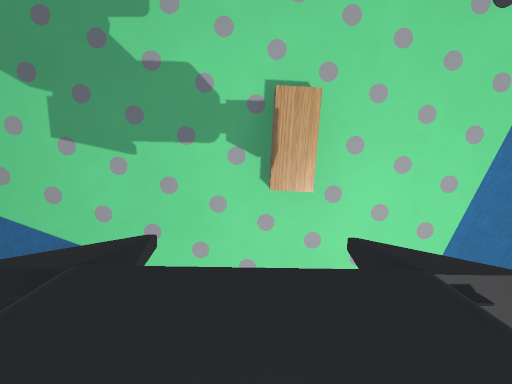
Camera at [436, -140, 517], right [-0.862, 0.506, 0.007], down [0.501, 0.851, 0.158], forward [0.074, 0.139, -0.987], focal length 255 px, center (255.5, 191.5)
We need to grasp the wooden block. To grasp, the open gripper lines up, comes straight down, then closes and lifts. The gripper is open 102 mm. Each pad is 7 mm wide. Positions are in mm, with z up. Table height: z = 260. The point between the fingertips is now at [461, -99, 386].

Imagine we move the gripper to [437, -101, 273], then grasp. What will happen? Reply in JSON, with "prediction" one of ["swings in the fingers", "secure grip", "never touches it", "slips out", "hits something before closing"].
{"prediction": "slips out"}

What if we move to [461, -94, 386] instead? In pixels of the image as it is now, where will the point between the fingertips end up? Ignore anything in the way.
[257, 250]

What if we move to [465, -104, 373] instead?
[241, 231]
